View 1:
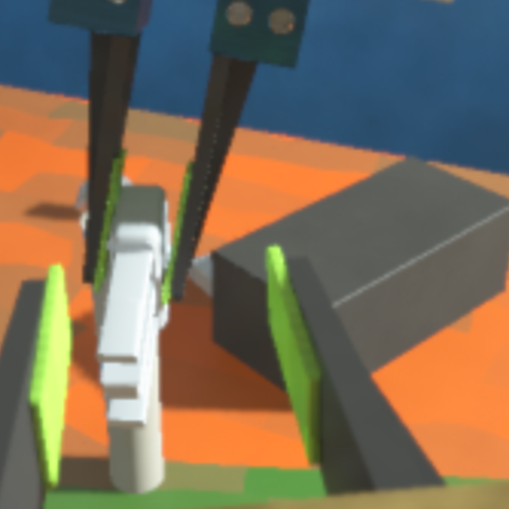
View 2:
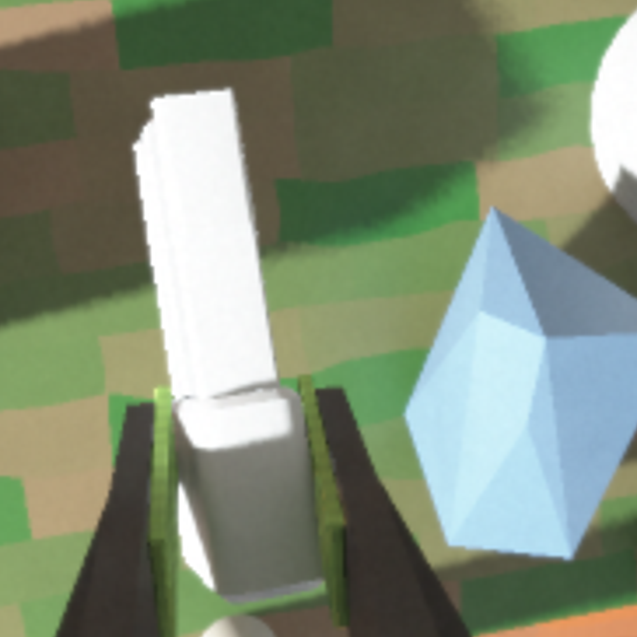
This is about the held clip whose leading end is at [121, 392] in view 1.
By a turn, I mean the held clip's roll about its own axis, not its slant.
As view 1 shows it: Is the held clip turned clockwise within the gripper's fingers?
no
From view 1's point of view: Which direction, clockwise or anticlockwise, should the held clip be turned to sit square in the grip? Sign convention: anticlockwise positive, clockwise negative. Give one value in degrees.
-10
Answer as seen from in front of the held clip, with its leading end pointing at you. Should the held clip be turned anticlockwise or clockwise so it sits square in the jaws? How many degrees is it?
clockwise, 10°
